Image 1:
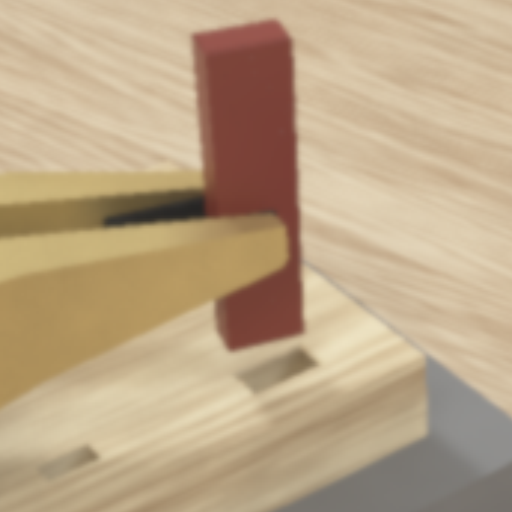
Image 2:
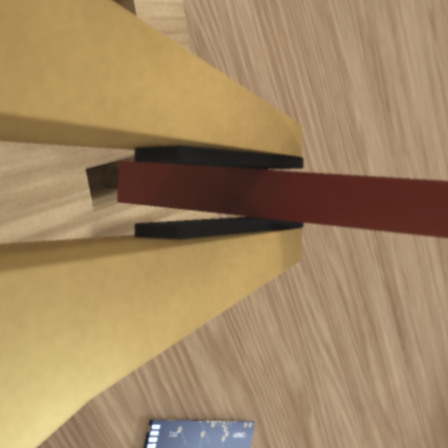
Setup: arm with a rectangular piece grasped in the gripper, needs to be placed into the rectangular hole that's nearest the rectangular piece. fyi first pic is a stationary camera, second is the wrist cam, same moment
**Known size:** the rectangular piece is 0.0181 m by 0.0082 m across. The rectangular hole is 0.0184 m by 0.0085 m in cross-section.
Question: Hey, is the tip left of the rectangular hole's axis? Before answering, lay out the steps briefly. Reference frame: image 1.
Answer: Tip at (260, 334), rectangular hole at (277, 368)
Gap along the axis ≈ 11.3 mm
Pushed straight in, it lands at (264, 374)
Its miss has a component of 13.6 px left
Scale that way ≈ 4.38 px/mm
Offset = 13.6 / 4.38 = 3.1 mm
Final answer: Yes
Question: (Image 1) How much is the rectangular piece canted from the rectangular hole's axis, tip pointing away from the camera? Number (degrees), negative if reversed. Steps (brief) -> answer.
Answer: If it were straight, the rectangular piece would be seen about 54° from end-on
It's seen about 51° from end-on
Its back end leans 54 - 51 = 3° closer to the camera, so its tip points farther from the camera
Final answer: 3
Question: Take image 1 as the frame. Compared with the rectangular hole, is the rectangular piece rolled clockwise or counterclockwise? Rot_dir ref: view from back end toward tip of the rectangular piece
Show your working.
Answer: Across its tip, its midline runs from (225, 343) to (295, 326)
Matched to the rectangular hole, that would run from (229, 348) to (291, 321)
So it's rolled about 14° clockwise
Final answer: Clockwise
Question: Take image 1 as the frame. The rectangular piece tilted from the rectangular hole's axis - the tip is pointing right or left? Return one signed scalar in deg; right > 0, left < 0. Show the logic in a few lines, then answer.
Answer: Tip at (260, 334)
50 mm back along its center line: (248, 145)
If it were straight, that would be at (241, 137)
The difference has a component of 7.0 px right
At about 4.9 px/mm, that's 7.0 / 4.9 = 1.4 mm
Its back end leans asin(1.4 / 50) = 2° that way, so its tip points left
Final answer: -2
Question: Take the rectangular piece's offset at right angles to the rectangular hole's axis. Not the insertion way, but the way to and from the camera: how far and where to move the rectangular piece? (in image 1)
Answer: 1.9 mm farther from the camera
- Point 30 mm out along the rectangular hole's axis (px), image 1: (267, 259)
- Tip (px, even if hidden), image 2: (149, 182)
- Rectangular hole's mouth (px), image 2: (123, 178)
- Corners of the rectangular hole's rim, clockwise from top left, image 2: (87, 168), (149, 152), (155, 187), (95, 207)
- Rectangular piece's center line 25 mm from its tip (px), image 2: (246, 190)
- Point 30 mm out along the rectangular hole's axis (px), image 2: (230, 177)
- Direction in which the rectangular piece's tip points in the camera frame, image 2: [-0.87, -0.07, 0.49]
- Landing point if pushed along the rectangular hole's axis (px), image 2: (111, 182)
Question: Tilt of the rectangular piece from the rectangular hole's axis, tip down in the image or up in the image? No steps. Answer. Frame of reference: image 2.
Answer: Up
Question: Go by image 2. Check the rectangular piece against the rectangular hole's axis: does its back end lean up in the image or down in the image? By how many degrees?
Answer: 4° down
